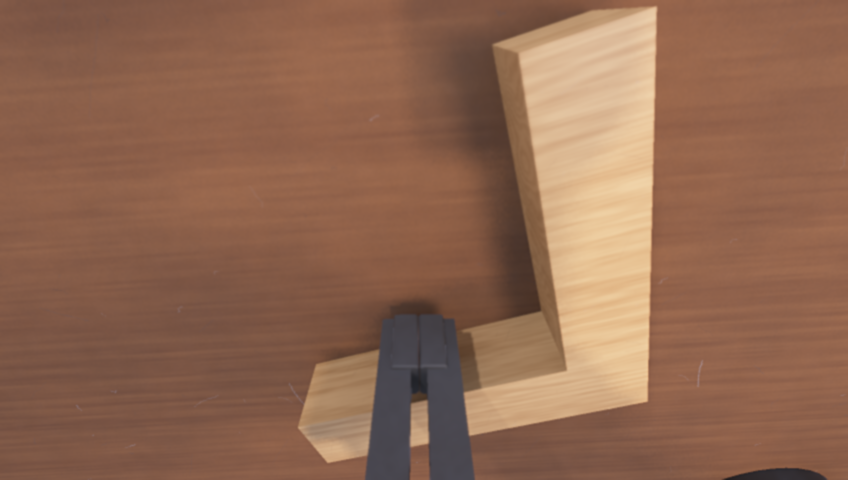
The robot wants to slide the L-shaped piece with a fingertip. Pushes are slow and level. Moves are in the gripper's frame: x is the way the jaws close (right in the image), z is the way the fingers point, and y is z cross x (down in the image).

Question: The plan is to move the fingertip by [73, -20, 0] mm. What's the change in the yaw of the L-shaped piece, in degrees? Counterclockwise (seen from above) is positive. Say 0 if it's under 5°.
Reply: 0

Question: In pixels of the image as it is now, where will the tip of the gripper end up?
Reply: [638, 281]

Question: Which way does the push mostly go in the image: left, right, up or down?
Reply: right

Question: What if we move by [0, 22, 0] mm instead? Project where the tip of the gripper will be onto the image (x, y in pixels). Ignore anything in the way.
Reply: [419, 369]

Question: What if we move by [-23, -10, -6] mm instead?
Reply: [347, 319]
